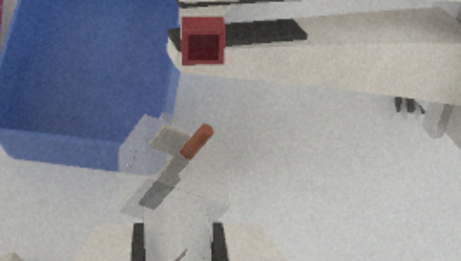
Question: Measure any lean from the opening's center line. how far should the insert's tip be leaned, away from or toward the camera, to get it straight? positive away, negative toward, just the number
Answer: +6°
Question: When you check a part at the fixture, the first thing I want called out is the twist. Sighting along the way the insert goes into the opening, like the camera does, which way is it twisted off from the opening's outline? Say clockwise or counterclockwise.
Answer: clockwise
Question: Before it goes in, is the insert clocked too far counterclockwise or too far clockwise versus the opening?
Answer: clockwise
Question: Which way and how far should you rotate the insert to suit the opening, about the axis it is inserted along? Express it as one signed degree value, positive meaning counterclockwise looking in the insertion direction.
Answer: +31°
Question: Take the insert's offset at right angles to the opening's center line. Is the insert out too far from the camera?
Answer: Yes
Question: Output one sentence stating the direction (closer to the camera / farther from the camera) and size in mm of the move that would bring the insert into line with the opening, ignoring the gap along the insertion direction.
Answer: Move it 4.3 mm closer to the camera.
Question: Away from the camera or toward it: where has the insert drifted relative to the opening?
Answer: Away from it
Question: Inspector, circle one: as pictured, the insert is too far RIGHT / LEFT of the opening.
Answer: Left
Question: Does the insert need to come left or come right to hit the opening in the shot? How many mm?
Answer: Right, 9.8 mm
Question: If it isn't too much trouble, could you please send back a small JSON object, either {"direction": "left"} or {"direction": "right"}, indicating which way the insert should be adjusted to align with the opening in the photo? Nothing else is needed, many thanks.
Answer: {"direction": "right"}
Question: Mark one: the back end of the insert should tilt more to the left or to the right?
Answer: left
